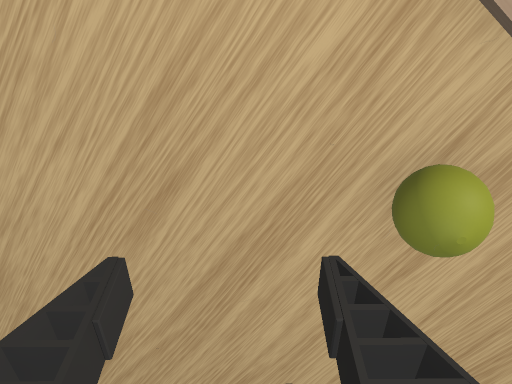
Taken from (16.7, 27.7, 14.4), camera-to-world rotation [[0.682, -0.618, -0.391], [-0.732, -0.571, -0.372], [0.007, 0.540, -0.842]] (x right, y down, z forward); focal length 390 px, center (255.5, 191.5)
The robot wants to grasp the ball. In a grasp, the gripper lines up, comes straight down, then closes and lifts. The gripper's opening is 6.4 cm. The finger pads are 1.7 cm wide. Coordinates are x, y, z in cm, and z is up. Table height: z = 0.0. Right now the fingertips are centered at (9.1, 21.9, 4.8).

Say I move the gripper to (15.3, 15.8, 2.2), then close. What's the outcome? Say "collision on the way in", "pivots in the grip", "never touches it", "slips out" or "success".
success

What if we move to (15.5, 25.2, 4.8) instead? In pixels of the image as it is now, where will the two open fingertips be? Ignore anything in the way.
(162, 66) and (427, 65)

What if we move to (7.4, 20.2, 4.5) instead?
(146, 315) and (315, 314)

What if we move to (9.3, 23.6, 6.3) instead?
(71, 279) and (294, 278)
